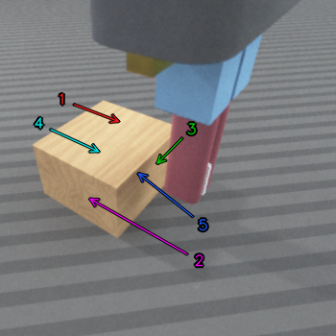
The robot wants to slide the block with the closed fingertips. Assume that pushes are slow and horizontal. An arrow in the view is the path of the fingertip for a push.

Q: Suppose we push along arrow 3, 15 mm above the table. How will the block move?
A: It slides, and turns clockwise by about 15° (seen from above).
